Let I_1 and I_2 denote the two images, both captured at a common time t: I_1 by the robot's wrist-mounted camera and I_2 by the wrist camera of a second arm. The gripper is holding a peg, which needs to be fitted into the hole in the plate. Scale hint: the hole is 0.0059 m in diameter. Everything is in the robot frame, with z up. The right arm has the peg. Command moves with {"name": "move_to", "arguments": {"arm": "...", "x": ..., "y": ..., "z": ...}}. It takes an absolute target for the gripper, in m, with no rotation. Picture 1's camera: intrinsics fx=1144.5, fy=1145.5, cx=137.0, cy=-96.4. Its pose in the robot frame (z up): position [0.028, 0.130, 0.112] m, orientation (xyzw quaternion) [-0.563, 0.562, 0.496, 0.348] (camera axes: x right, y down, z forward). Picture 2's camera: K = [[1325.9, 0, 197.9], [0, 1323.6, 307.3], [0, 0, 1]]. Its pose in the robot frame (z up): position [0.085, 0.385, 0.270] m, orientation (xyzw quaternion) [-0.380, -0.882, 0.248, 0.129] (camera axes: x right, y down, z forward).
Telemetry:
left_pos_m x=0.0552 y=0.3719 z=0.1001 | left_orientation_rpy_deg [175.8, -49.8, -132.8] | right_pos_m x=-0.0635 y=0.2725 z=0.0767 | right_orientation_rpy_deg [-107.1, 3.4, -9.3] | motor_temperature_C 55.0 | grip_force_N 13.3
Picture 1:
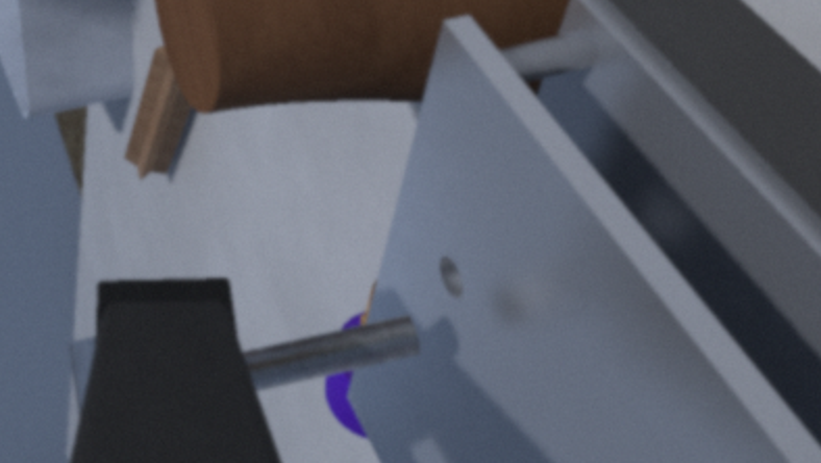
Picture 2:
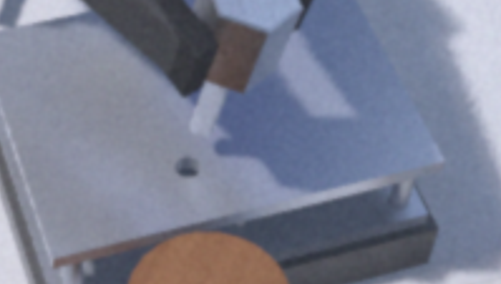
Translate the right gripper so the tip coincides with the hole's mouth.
{"name": "move_to", "arguments": {"arm": "right", "x": -0.0577, "y": 0.2741, "z": 0.0692}}
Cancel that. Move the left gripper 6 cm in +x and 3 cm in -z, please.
{"name": "move_to", "arguments": {"arm": "left", "x": 0.1152, "y": 0.3719, "z": 0.0701}}
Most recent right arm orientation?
[-107.1, 3.4, -9.3]
